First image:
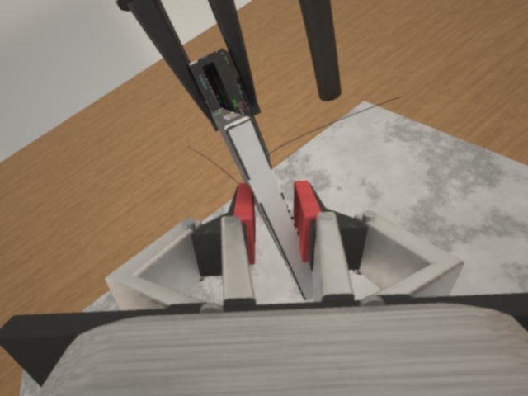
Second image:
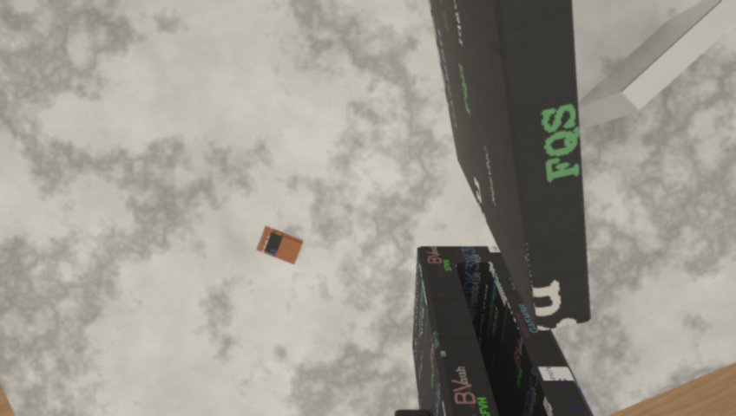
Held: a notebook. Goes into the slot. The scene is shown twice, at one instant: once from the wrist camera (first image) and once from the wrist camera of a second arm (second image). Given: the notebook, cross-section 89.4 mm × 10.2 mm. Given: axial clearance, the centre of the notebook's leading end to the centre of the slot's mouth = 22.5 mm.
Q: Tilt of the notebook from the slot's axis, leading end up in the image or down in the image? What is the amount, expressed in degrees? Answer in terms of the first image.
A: 5° down

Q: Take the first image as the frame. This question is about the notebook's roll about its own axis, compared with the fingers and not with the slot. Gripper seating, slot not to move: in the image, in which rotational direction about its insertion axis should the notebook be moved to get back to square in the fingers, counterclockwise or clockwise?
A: Clockwise

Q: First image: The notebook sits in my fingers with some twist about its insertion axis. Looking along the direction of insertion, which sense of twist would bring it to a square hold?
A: Clockwise

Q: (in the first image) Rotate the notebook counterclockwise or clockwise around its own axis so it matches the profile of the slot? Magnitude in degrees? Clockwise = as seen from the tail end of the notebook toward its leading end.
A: 0°

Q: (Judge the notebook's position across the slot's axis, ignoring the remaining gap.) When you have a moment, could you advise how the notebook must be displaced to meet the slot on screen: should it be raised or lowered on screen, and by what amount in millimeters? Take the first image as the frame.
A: Raised, 32.3 mm

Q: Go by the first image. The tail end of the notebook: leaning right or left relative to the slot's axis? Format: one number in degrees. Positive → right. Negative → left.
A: 13

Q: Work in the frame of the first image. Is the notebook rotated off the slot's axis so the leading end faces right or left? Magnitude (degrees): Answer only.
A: 13° left
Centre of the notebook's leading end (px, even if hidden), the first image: (240, 161)
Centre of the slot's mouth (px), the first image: (231, 118)
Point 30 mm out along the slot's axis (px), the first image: (226, 124)
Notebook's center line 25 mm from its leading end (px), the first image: (245, 168)
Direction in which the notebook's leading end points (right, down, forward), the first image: [-0.23, -0.35, 0.91]
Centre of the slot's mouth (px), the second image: (511, 372)
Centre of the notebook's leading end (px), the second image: (503, 215)
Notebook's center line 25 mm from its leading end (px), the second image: (491, 126)
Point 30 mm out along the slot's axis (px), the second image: (531, 259)
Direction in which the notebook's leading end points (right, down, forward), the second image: [0.24, 0.87, 0.44]
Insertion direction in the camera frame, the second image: [0.00, 0.89, 0.45]
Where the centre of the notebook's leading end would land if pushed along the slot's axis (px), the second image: (494, 285)
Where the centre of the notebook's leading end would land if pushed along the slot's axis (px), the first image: (242, 153)
